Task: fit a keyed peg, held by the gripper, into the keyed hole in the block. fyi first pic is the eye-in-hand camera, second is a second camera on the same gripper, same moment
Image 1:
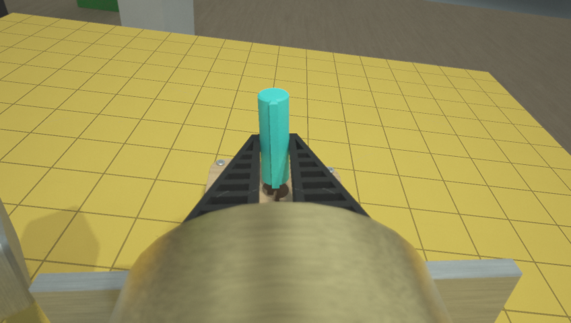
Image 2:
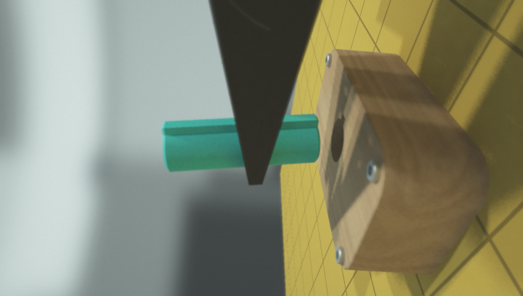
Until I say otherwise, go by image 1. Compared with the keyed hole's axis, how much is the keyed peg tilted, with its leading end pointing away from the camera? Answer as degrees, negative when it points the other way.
-3.4
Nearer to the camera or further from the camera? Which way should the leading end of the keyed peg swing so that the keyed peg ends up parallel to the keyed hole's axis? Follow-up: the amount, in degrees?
further, 3.4°
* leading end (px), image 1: (275, 178)
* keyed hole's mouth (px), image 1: (275, 189)
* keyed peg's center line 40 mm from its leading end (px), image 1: (273, 109)
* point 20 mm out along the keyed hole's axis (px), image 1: (279, 159)
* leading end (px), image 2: (314, 140)
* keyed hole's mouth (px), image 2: (337, 140)
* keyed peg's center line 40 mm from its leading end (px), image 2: (191, 148)
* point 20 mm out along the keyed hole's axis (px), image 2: (276, 136)
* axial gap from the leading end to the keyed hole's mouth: 7.4 mm
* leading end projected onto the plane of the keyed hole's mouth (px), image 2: (337, 142)
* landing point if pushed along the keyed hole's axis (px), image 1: (274, 188)
